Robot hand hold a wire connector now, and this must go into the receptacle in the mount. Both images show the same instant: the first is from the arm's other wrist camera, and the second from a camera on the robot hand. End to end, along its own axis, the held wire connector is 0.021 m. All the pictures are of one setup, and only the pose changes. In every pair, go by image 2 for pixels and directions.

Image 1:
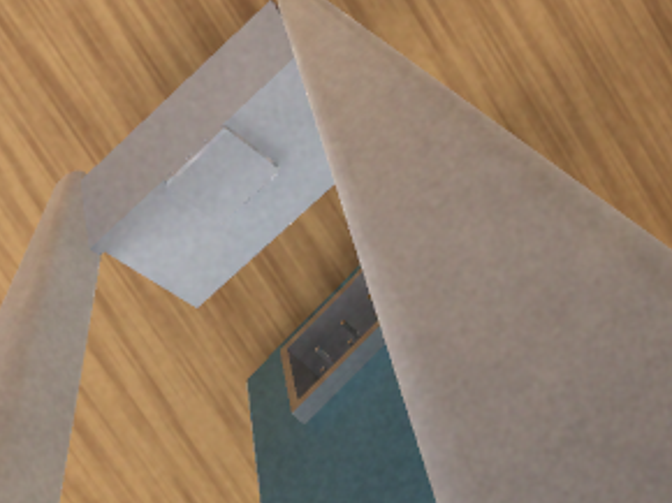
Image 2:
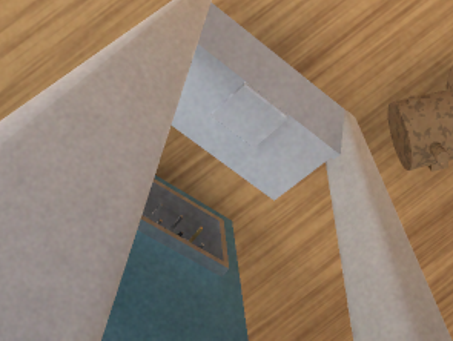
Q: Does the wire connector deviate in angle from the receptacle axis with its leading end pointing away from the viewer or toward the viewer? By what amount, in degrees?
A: Away, 20°

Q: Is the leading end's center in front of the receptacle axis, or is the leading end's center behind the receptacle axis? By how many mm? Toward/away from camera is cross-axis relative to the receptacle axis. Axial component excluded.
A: 0.0 mm

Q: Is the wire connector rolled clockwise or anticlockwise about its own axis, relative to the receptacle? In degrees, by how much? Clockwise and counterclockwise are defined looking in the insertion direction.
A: Clockwise, 6°
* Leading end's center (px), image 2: [214, 129]

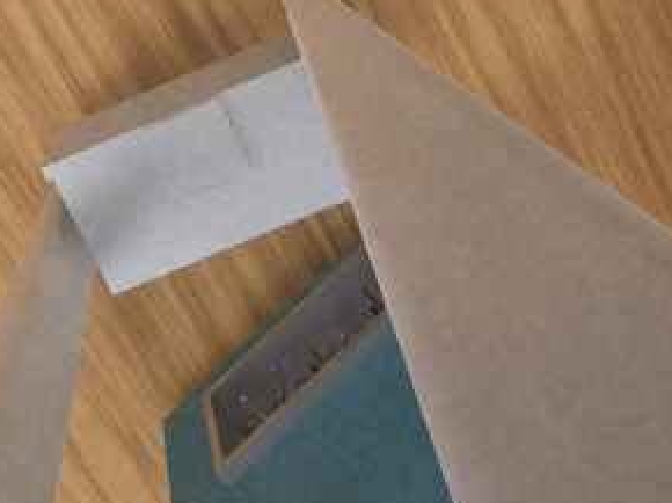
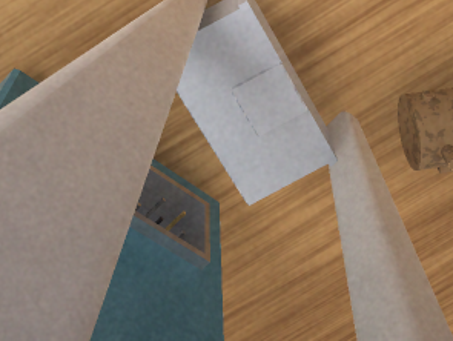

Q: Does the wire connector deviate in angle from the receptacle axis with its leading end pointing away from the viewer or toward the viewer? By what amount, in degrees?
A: Toward, 9°

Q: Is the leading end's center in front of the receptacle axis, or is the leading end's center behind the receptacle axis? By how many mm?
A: Behind, 6.3 mm

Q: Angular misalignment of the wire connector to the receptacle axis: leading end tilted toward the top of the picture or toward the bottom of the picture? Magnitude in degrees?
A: Up, 17°

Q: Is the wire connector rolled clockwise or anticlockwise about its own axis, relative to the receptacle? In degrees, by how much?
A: Clockwise, 8°
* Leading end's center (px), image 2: [204, 117]

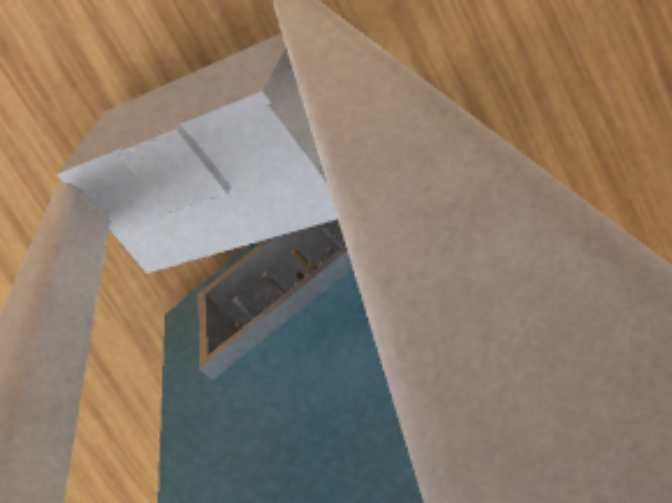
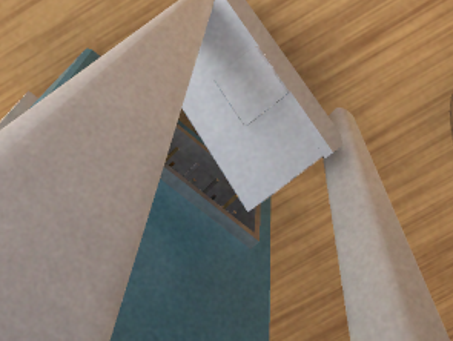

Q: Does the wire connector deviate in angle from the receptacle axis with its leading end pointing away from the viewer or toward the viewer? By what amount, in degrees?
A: Toward, 3°

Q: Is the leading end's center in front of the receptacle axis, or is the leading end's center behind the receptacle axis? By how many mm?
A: Behind, 0.6 mm

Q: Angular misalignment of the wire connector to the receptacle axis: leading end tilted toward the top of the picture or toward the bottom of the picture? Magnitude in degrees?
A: Up, 6°

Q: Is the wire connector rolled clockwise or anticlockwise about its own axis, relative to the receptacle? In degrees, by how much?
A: Clockwise, 29°
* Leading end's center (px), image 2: [209, 127]

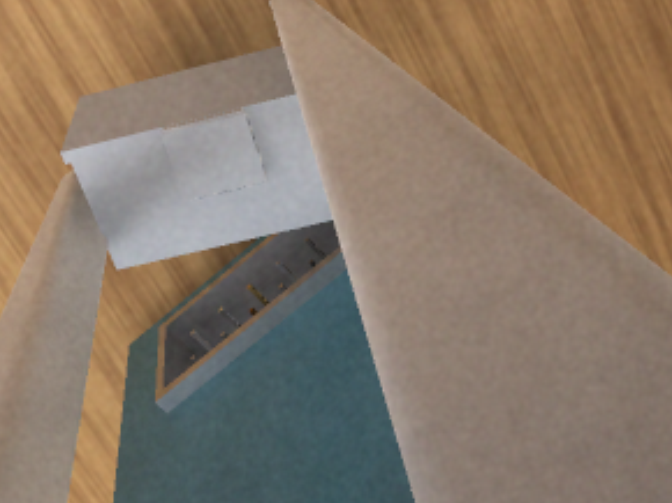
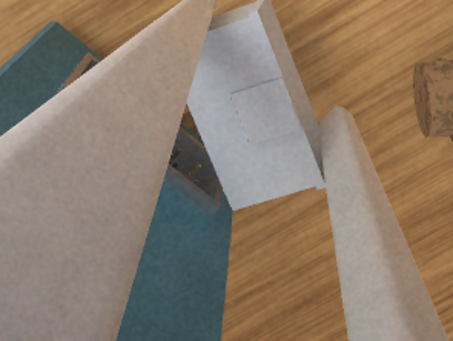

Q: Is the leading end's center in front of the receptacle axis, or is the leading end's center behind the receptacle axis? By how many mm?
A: Behind, 1.4 mm

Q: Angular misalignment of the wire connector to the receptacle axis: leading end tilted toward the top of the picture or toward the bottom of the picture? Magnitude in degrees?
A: Up, 26°

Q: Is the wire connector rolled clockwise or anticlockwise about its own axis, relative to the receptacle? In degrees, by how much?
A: Clockwise, 7°
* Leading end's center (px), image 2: [205, 116]

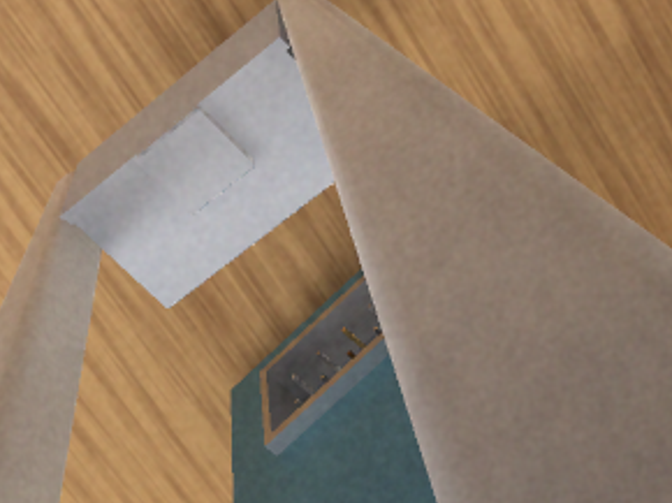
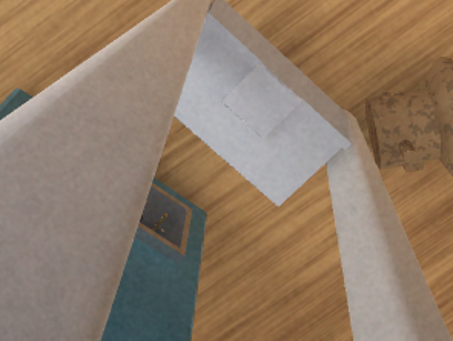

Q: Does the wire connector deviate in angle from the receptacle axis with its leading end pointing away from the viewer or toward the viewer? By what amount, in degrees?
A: Away, 1°

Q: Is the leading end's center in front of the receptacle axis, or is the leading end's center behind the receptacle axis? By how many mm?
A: In front, 5.1 mm

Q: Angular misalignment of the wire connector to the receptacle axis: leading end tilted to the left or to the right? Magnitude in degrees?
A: Left, 5°

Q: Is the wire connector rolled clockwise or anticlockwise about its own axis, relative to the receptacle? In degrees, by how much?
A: Clockwise, 4°
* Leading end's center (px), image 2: [215, 132]
